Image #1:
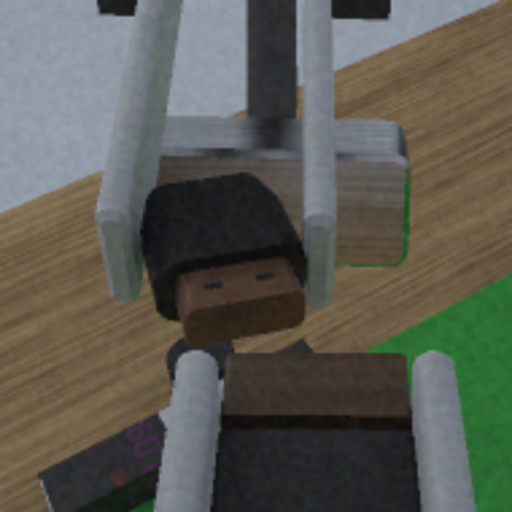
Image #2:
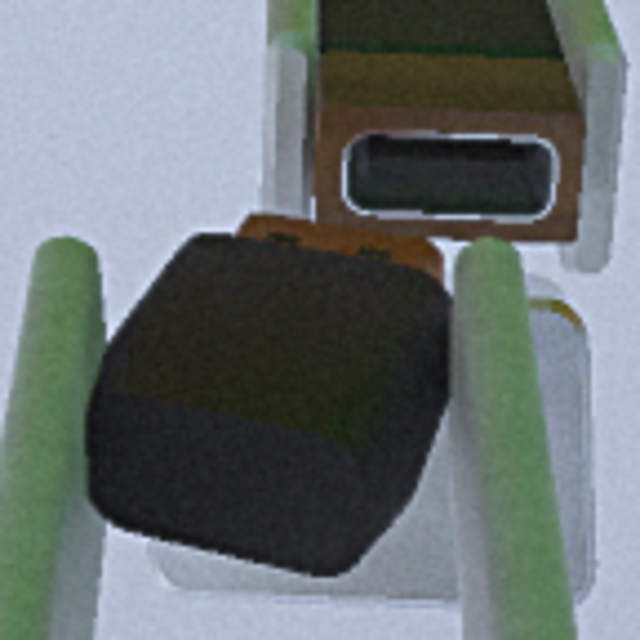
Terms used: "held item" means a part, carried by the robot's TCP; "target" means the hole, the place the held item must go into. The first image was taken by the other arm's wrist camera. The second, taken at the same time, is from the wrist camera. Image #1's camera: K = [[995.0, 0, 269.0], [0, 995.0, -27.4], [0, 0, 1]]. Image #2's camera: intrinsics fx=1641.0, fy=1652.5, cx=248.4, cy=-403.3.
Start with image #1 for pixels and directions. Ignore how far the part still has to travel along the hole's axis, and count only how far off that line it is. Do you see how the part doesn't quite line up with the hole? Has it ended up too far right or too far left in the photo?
It's ended up too far left.

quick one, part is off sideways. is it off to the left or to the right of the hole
to the left

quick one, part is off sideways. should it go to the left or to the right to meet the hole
to the right

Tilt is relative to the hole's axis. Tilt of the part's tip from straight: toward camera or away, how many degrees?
Toward, 8.1°

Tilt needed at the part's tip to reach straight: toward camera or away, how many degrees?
Away, 8.1°

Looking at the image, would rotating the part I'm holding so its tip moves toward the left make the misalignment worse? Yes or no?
No

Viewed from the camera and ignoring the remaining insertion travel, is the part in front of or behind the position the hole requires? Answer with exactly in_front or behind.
in_front

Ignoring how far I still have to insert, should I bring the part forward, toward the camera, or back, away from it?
I should bring it back.
